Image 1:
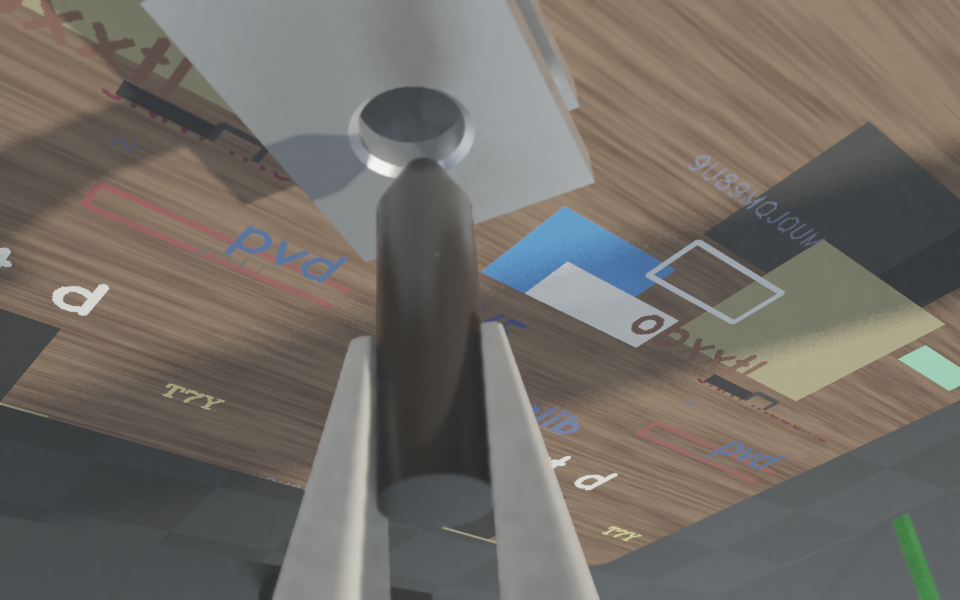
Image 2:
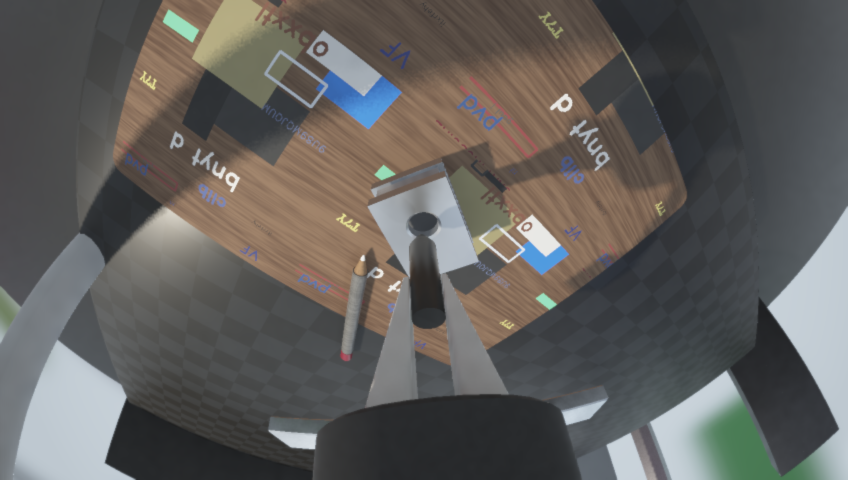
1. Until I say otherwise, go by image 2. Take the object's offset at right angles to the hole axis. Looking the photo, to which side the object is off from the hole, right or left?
Left
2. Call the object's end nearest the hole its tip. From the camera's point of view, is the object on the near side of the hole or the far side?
The far side.
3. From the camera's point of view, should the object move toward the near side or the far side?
Toward the near side.
